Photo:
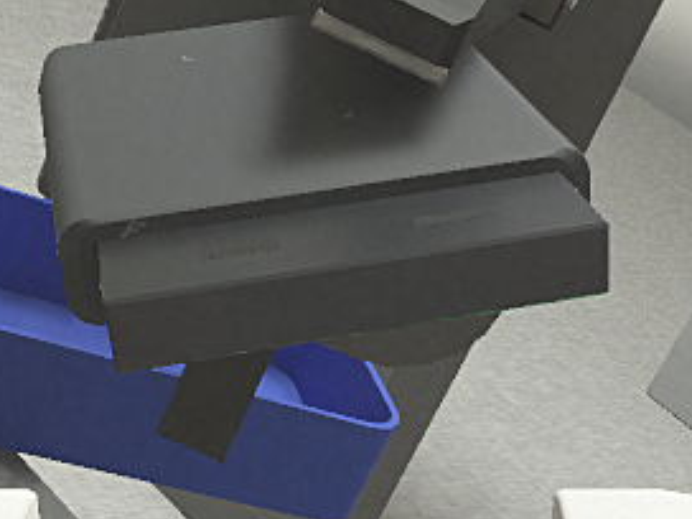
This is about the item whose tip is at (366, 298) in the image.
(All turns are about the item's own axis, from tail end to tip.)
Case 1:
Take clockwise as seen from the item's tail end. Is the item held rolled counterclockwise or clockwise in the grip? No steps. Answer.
Clockwise
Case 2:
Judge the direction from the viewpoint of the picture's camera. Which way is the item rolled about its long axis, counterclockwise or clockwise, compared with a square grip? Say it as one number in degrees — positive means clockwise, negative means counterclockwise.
-29
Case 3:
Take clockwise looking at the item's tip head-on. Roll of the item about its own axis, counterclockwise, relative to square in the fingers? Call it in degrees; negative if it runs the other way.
29
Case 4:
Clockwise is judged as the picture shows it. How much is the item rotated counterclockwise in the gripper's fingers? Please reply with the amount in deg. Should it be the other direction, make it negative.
29
